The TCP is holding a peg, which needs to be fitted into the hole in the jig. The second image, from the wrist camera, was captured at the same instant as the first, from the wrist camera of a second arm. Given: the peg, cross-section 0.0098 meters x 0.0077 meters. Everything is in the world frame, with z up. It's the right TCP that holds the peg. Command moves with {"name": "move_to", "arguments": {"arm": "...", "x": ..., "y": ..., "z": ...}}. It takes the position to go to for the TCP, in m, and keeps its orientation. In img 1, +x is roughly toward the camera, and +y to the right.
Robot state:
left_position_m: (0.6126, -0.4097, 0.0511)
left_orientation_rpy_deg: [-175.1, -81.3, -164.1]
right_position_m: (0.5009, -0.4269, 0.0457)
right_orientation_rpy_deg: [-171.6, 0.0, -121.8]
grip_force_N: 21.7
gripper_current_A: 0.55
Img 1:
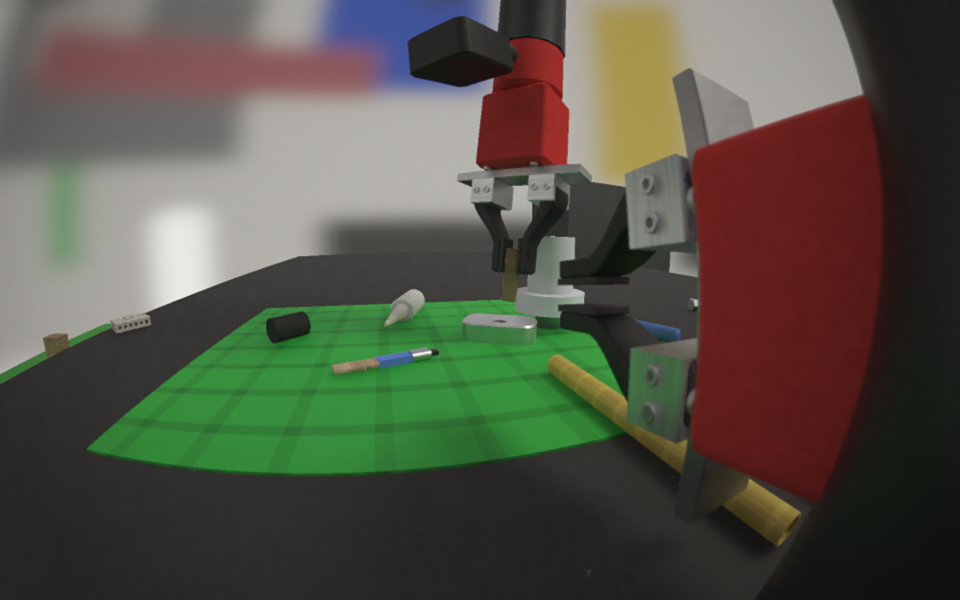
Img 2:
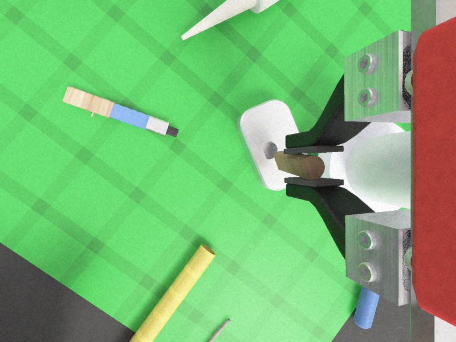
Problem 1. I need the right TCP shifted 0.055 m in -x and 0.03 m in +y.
{"name": "move_to", "arguments": {"arm": "right", "x": 0.4459, "y": -0.3969, "z": 0.0457}}
